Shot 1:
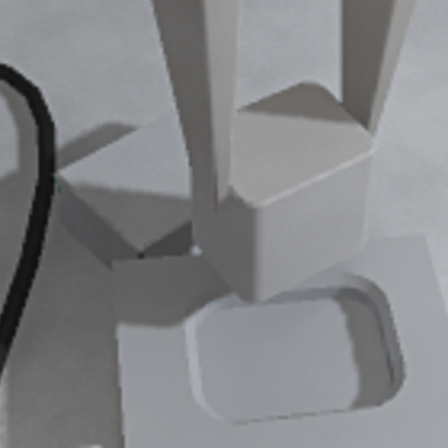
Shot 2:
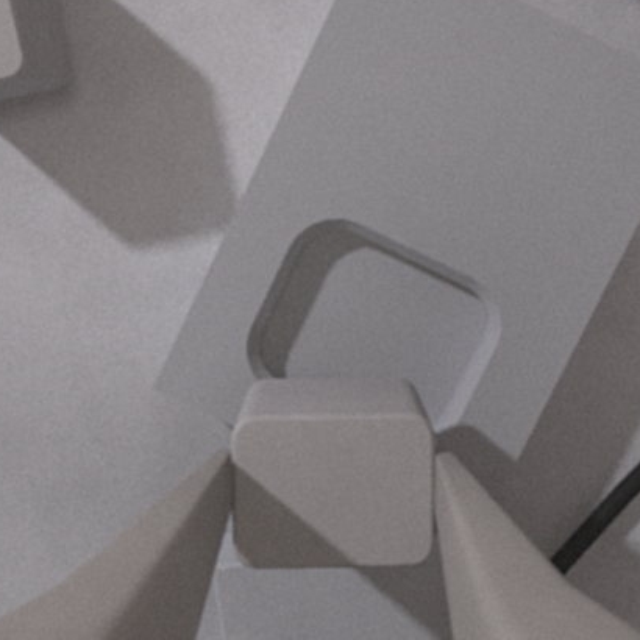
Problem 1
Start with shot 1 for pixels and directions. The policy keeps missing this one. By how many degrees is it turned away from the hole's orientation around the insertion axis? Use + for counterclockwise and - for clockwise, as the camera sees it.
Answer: 25.8°
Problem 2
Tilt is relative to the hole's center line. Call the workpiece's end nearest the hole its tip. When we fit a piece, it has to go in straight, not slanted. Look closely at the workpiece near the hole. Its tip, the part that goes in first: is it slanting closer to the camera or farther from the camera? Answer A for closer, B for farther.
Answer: B
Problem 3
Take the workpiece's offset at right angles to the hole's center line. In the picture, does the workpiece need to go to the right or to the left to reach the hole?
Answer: It needs to go to the right.
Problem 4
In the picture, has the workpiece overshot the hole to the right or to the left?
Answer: It has overshot to the left.
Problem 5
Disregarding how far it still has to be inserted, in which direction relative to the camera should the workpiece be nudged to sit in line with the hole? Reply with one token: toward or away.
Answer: toward
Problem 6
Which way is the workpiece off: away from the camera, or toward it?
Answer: away
